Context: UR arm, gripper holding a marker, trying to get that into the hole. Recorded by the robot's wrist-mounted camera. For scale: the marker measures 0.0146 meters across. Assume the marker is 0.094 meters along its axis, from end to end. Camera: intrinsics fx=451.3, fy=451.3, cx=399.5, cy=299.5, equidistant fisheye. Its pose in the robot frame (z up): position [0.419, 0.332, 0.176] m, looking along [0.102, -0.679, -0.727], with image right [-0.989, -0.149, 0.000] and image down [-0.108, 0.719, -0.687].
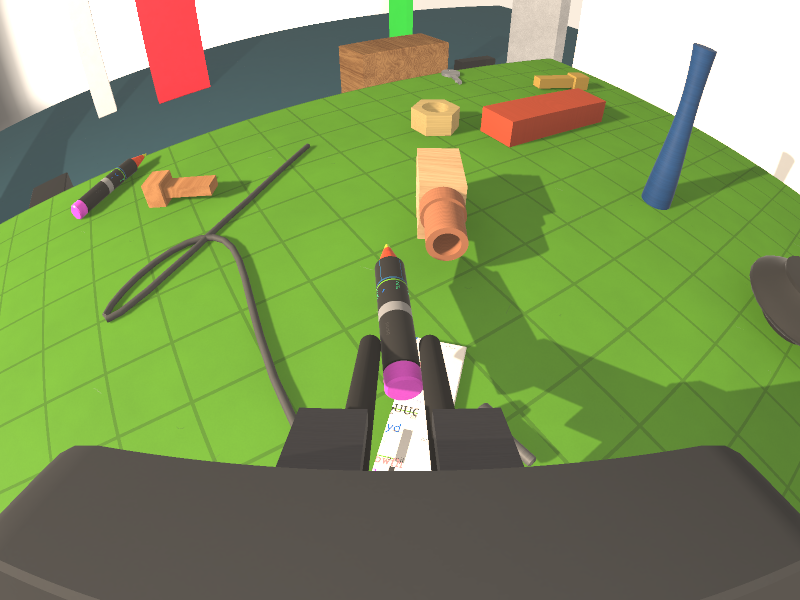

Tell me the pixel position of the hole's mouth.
[447, 244]
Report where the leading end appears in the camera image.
[386, 245]
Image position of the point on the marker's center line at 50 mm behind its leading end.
[394, 309]
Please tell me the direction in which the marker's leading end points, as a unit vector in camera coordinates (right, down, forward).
[-0.09, -0.66, 0.74]
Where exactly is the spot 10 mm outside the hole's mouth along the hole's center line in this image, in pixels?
[448, 257]
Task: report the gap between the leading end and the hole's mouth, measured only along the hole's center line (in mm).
0 mm
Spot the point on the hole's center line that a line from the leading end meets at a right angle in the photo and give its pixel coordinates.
[447, 245]
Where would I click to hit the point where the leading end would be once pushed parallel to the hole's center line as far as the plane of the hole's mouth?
[386, 244]
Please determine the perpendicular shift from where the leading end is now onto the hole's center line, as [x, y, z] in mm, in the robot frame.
[-31.3, -4.7, 0.1]
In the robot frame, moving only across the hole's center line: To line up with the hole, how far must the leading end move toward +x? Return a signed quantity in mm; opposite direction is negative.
-31
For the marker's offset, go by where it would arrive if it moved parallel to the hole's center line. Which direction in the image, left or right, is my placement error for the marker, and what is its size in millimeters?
Left, 32 mm
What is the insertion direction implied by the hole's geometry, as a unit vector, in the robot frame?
[0.15, -0.99, 0.00]
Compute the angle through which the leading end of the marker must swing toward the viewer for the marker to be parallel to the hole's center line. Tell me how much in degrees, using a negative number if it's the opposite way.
5
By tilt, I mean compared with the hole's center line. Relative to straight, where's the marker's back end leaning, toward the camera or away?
It's leaning toward the camera.
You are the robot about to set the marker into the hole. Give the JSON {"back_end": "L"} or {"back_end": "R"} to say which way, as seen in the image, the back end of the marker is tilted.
{"back_end": "R"}
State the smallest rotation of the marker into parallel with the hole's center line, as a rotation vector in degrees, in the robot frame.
[-5, -1, -5]
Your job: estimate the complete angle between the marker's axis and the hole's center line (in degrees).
7 degrees
